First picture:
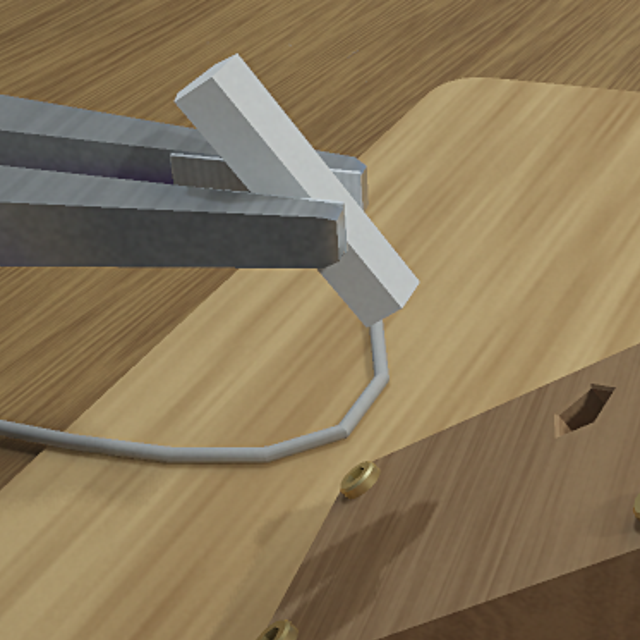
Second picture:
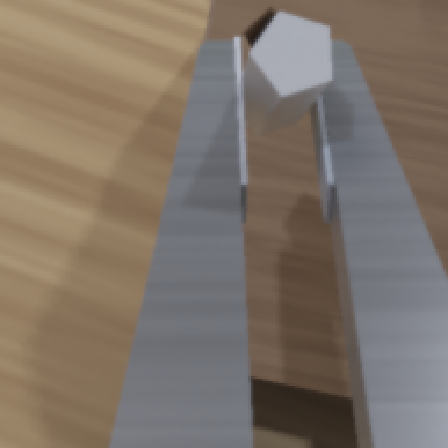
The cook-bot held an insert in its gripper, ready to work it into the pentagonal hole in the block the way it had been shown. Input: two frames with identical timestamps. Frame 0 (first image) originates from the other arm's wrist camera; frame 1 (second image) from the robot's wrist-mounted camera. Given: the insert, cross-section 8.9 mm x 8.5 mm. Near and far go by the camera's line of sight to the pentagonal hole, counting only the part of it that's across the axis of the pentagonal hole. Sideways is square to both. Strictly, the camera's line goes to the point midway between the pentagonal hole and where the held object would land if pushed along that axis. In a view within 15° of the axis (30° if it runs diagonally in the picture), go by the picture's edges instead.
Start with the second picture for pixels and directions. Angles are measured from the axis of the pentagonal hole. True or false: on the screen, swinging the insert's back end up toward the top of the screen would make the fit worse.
True
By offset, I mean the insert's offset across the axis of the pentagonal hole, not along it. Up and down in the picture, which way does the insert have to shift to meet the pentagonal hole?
Up
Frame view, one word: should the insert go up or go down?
up
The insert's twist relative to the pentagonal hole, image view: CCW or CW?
CCW
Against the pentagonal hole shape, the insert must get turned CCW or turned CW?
CW
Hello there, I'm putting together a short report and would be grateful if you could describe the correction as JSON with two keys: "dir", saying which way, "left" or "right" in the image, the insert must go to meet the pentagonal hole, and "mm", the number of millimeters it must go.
{"dir": "right", "mm": 3}
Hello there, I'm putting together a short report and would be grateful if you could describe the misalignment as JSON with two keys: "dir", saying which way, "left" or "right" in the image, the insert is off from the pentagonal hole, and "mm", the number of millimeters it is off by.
{"dir": "left", "mm": 3}
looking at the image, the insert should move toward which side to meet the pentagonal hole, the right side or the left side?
the right side
